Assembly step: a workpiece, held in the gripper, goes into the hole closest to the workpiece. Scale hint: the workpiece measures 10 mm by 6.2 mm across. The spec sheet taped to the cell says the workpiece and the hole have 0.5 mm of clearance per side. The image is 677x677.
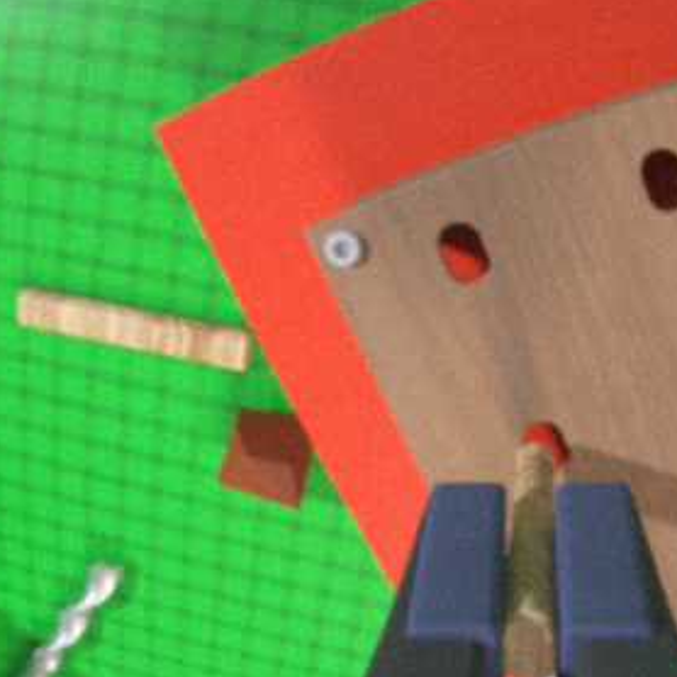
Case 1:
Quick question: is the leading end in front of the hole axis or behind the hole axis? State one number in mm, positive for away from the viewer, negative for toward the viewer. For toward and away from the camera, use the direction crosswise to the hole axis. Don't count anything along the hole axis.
0.5
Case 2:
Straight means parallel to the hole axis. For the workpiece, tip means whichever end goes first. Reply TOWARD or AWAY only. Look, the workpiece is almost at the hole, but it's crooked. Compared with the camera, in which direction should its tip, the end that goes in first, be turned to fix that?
TOWARD
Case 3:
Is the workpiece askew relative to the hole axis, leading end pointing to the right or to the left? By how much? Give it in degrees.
1 deg right
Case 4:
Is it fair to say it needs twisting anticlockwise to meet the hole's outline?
Yes
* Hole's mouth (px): (547, 448)
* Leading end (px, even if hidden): (535, 468)
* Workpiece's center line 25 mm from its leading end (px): (533, 523)
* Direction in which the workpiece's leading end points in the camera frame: [0.02, -0.32, 0.95]
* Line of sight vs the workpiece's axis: 19 deg
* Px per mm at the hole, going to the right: 5.5
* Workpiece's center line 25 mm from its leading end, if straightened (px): (536, 548)
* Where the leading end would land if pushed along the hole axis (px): (535, 451)
